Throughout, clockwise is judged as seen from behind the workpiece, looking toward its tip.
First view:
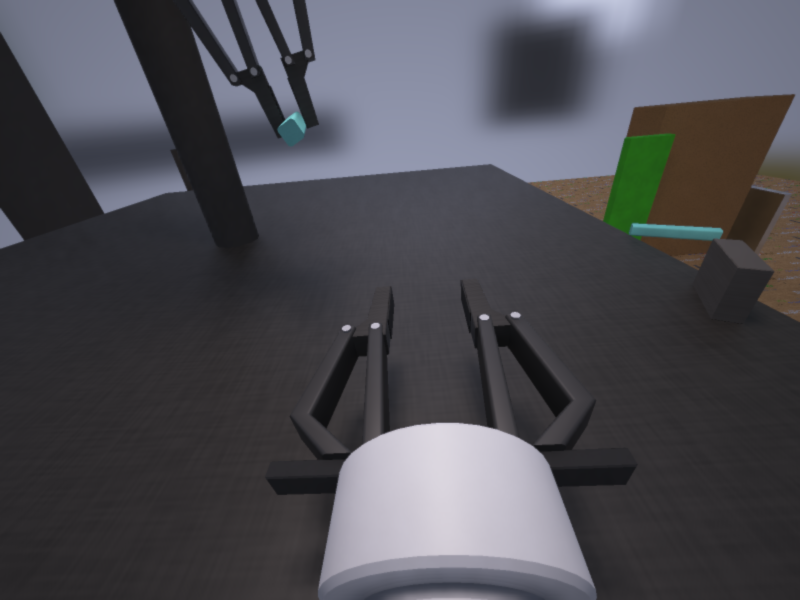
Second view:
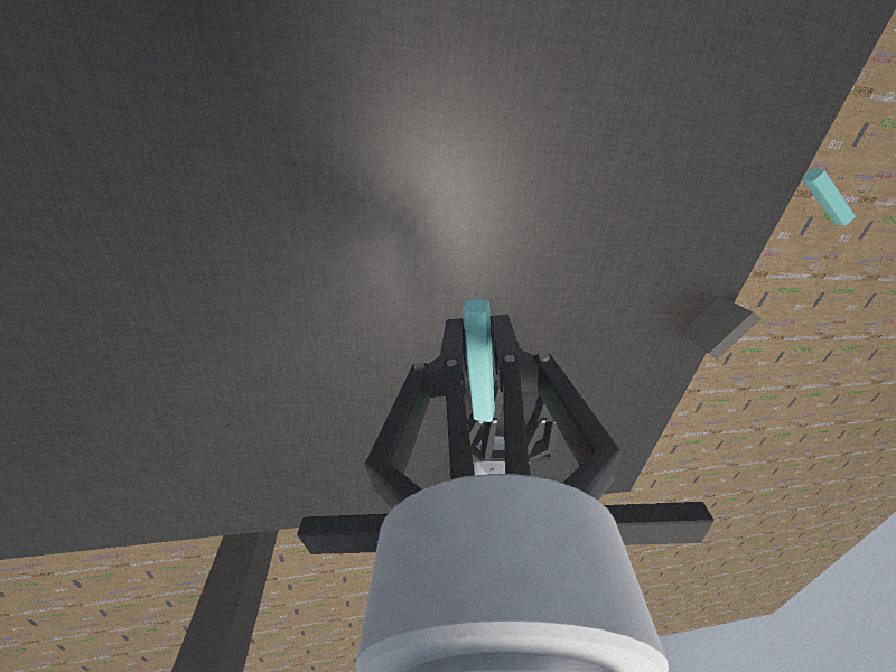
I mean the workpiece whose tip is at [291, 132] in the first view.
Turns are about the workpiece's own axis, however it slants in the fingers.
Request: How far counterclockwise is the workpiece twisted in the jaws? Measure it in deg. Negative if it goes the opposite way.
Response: -15.1
